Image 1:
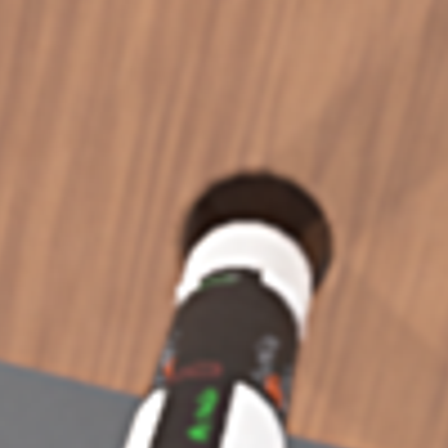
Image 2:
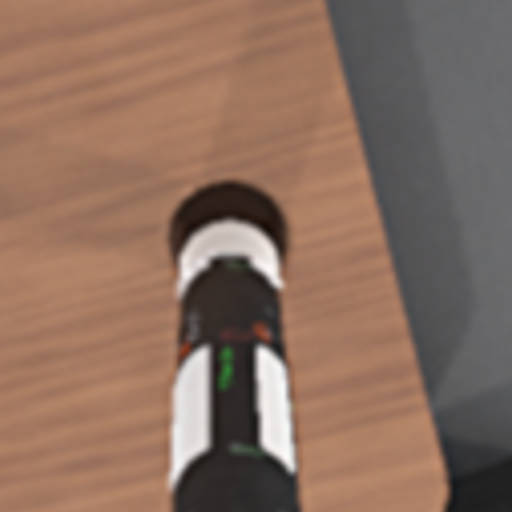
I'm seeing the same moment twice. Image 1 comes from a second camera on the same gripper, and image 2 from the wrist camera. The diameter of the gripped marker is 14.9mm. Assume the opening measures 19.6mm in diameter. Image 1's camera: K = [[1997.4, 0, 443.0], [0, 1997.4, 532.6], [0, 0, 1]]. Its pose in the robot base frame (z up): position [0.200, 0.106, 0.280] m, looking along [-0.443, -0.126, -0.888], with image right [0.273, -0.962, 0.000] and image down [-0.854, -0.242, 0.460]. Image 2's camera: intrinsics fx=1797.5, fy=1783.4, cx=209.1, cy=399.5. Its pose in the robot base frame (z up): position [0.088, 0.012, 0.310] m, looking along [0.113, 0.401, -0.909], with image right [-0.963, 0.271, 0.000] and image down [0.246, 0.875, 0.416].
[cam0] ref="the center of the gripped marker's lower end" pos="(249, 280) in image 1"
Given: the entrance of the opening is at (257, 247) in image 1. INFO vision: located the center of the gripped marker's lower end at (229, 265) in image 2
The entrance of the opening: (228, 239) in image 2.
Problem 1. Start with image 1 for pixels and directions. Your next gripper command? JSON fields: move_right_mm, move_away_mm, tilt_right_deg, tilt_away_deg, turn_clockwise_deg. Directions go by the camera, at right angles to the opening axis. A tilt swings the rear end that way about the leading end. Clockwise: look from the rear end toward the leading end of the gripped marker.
{"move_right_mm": 0.0, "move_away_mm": 0.0, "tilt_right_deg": 0, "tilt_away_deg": 0, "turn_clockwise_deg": 0}

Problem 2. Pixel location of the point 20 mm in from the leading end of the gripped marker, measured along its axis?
(234, 341)

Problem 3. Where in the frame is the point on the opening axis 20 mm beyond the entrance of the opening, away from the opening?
(243, 303)

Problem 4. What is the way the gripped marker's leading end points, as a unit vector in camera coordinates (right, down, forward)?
[0.00, -0.46, 0.89]

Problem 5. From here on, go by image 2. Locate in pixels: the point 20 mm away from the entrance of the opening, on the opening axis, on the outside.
(229, 283)

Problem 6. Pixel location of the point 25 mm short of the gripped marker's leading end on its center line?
(230, 326)

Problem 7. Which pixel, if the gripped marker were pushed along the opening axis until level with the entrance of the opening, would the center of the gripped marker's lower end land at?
(228, 239)

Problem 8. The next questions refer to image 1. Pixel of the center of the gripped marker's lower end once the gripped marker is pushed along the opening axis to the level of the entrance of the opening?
(257, 247)
